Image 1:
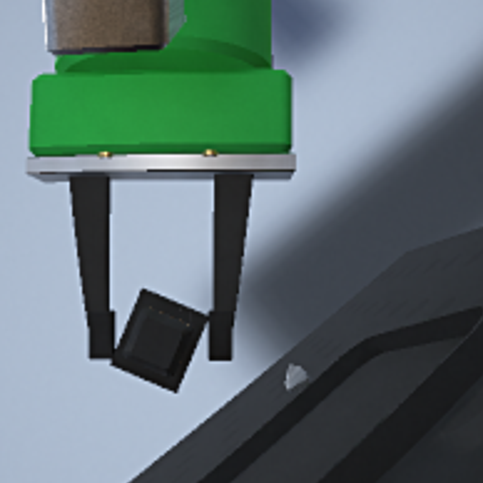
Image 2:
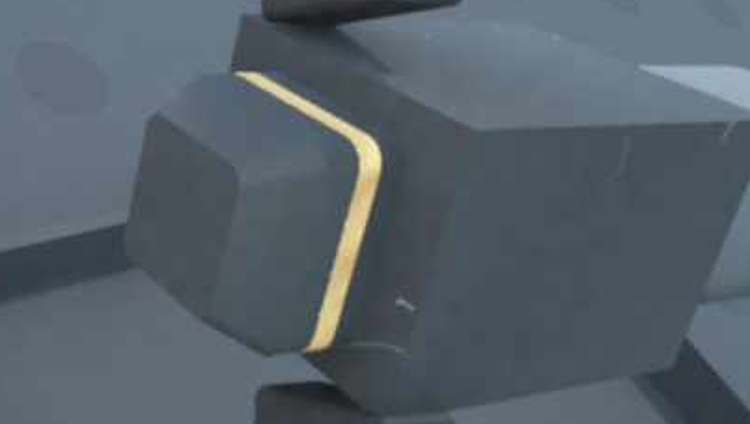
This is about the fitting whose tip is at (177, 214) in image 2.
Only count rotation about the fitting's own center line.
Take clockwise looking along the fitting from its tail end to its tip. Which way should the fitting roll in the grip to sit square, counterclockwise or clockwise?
Clockwise
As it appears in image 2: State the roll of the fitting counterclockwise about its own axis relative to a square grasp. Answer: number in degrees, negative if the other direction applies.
-23
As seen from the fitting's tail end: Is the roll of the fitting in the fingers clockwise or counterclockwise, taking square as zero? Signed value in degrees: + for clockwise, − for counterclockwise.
-23
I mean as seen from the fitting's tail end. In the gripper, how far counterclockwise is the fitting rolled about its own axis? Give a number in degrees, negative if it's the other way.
23
